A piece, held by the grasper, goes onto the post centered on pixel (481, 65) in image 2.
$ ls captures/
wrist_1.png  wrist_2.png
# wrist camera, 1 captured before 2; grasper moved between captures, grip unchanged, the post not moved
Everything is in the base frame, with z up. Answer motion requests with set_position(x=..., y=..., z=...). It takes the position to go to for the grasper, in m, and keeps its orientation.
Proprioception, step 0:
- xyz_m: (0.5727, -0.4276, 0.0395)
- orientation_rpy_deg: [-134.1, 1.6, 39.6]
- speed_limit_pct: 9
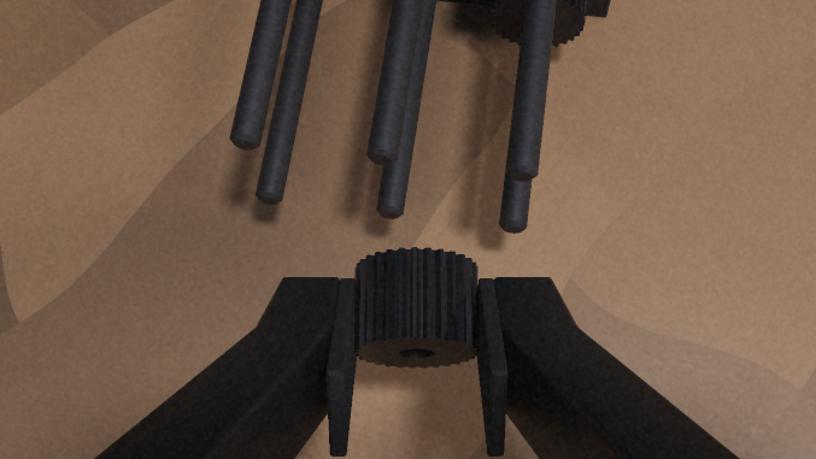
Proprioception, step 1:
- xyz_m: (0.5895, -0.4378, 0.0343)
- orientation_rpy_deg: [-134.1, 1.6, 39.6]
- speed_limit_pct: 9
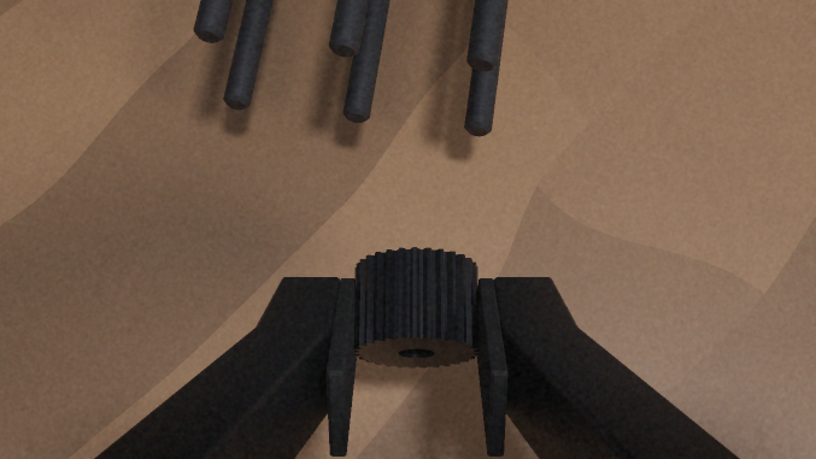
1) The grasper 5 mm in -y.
set_position(x=0.5895, y=-0.4428, z=0.0343)
